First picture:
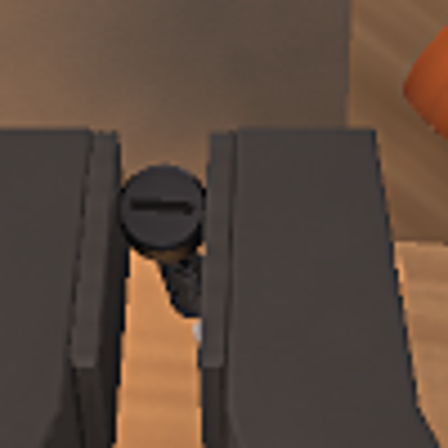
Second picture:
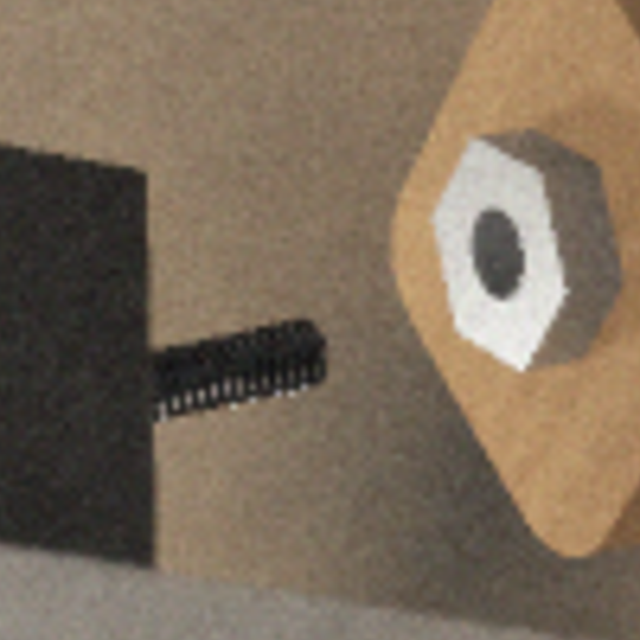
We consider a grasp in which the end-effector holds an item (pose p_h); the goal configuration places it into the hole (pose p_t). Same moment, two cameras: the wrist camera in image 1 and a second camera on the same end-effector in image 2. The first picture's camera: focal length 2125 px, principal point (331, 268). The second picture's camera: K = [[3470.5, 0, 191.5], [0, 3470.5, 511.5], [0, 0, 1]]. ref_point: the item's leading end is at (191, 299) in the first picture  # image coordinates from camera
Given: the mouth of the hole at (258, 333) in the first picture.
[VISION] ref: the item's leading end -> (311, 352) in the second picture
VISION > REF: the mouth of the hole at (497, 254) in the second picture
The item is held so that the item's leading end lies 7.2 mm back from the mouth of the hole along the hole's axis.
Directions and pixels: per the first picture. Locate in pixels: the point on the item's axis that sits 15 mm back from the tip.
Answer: (171, 236)
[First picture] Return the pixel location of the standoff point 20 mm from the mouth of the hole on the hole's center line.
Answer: (251, 246)
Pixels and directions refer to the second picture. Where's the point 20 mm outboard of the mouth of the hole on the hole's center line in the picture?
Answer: (60, 322)
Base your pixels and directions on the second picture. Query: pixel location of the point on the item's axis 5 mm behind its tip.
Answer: (205, 375)
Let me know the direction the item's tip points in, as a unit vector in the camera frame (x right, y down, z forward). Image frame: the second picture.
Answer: [0.87, -0.21, 0.45]
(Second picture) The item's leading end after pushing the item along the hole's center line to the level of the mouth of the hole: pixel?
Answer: (459, 327)
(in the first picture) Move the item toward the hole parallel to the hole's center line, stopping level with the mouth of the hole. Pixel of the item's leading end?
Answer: (196, 328)
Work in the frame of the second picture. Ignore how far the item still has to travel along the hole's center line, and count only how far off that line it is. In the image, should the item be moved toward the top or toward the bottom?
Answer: Top
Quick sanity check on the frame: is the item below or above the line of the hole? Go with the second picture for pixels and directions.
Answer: Below
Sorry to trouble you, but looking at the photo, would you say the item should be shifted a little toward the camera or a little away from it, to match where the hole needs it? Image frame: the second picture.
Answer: toward
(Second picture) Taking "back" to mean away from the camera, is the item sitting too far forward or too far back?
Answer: too far back
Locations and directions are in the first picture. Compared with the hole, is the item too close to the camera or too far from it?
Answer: Too far
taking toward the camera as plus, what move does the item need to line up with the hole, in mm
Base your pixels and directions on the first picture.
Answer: +1 mm
